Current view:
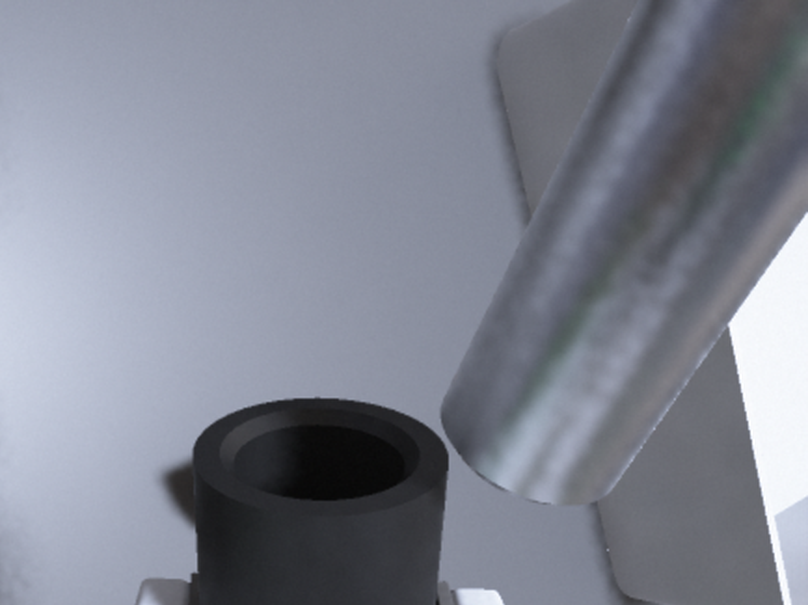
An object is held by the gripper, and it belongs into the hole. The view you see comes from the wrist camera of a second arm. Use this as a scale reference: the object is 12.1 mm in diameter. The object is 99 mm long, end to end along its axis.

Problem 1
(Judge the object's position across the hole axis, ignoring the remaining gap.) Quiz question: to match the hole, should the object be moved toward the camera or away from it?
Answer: Away from it
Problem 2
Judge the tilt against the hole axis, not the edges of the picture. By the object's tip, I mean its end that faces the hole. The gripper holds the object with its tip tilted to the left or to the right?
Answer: The tip is tilted to the left.
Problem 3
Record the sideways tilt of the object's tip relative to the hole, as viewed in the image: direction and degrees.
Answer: Left, 17°
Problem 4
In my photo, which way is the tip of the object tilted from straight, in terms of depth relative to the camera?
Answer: Away from the camera
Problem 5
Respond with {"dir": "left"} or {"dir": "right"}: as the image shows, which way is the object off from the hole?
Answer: {"dir": "right"}
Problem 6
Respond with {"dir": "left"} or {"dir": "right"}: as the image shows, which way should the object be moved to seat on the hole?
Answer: {"dir": "left"}
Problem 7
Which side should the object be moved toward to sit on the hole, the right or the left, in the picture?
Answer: left
